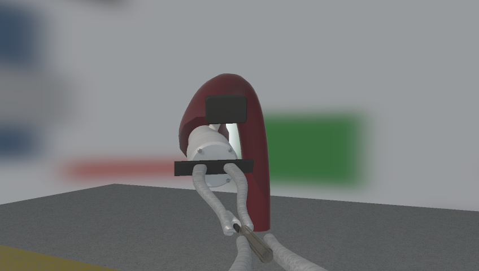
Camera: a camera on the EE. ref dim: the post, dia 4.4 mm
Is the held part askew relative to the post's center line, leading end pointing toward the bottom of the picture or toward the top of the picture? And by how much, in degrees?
3° up
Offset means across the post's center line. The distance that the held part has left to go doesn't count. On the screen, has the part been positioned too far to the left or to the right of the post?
It has been positioned too far to the right.
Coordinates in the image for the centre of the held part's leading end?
(244, 231)
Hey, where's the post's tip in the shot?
(239, 230)
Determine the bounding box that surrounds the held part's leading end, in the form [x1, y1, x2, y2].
[238, 225, 249, 236]
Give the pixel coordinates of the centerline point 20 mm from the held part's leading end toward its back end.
(252, 240)
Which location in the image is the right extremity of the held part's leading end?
(249, 230)
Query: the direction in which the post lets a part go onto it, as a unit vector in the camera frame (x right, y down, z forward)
[-0.19, 0.10, 0.98]
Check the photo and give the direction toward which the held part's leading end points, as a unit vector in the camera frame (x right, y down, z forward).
[-0.23, 0.04, 0.97]
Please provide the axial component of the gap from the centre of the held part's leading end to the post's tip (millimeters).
2.3
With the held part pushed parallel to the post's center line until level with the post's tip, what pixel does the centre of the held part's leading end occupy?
(243, 230)
